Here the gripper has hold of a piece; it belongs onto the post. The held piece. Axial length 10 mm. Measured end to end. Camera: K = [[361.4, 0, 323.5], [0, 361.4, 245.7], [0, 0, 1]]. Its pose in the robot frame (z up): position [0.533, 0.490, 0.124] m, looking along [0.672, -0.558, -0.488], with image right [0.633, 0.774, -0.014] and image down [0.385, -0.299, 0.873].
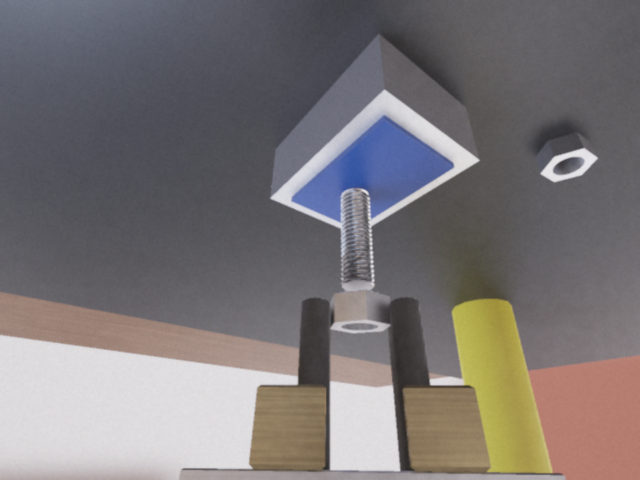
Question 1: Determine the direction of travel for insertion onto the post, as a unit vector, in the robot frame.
[0.00, 0.00, -1.00]
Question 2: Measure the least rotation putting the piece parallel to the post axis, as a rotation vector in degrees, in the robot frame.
[-3, -4, 0]
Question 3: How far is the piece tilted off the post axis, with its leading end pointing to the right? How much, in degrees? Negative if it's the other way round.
+1
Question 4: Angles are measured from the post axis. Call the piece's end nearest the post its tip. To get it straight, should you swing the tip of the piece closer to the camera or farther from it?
farther
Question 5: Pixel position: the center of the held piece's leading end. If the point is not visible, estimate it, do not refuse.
[358, 298]
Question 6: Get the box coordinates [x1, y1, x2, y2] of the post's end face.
[342, 280, 373, 292]
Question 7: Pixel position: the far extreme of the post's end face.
[358, 292]
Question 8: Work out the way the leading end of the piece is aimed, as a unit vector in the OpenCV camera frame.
[0.02, -0.91, 0.41]
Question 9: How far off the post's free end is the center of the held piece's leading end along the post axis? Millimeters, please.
4 mm
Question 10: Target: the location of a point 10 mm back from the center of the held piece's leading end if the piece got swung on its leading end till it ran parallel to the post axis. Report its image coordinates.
[359, 325]
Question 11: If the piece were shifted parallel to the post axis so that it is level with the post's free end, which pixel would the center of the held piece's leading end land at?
[358, 287]
